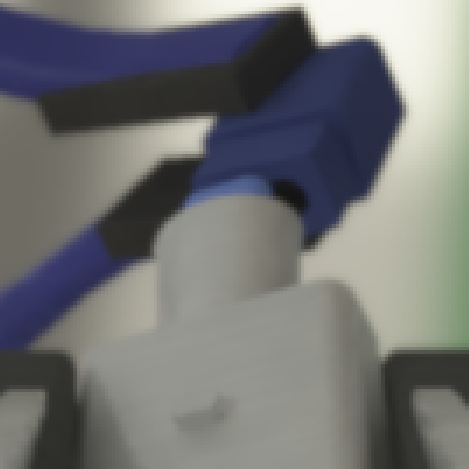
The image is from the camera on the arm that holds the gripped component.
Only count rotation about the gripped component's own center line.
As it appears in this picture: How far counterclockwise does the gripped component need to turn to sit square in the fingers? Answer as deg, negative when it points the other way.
-22.7
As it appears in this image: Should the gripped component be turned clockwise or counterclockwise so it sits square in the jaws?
Clockwise
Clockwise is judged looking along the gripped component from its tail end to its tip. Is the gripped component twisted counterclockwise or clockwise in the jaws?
Counterclockwise
